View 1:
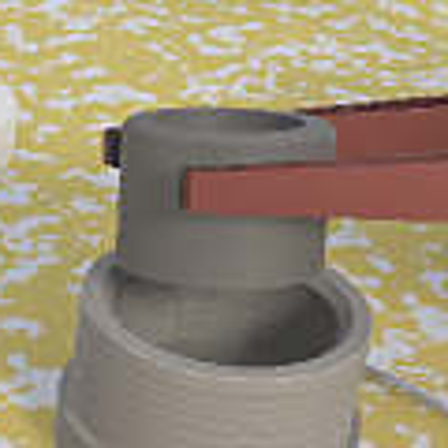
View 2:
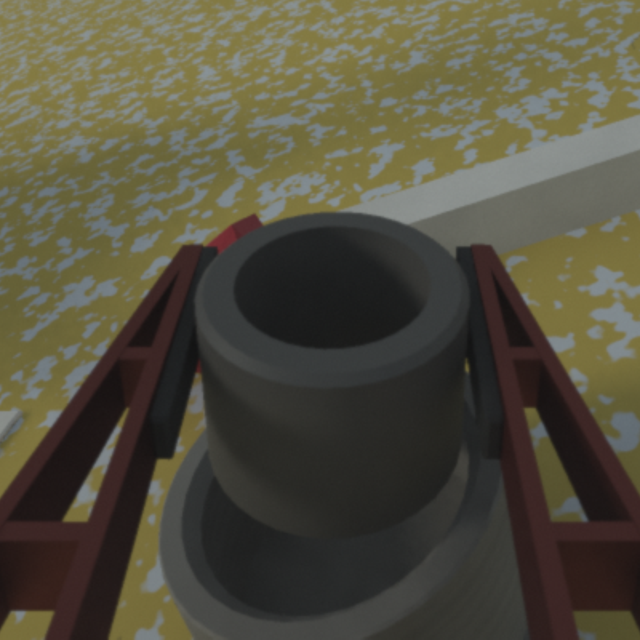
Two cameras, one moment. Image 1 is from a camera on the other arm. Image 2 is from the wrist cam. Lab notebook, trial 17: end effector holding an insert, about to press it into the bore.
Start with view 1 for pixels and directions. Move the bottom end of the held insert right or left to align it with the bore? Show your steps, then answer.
Bottom at (218, 263), bore at (226, 300)
Gap along the axis ≈ 5.6 mm
Pushed straight in, it lands at (213, 293)
Its miss has a component of 14.6 px left
Scale that way ≈ 5.99 px/mm
Offset = 14.6 / 5.99 = 2.4 mm
Final answer: right
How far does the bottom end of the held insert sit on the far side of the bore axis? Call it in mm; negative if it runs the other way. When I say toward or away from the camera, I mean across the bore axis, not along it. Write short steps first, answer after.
View 1: bottom at (218, 263), bore at (226, 300)
View 2: bottom at (335, 425), bore at (329, 468)
Let g be the gap along the axis, d the offset away from view 1's camera, and s the offset to the right in view 1
s ≈ -2.4 mm
In view 1 it looks 5.7 mm out along the axis: 0.87 g + 0.49 d = 5.7
In view 2 it looks 4.4 mm out along the axis: 0.72 g - 0.48 d - 0.5 s = 4.4
Solving: g = 5.6 mm, d = 1.7 mm
Final answer: 1.7
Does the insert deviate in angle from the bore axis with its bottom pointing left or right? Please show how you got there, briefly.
Bottom at (218, 263)
20 mm back along its center line: (226, 144)
If it were straight, that would be at (237, 154)
The difference has a component of 12.5 px left
At about 6.25 px/mm, that's 12.5 / 6.25 = 2.0 mm
Its top leans asin(2.0 / 20) = 6° that way, so its bottom points right
Final answer: right
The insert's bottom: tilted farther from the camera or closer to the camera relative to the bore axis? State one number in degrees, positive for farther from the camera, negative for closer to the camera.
-15
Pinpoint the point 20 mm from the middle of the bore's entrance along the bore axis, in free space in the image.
(245, 192)
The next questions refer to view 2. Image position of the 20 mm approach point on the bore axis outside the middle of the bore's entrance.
(284, 355)
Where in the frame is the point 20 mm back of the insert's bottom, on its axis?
(333, 305)
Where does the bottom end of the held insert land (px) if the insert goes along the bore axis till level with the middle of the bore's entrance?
(347, 455)
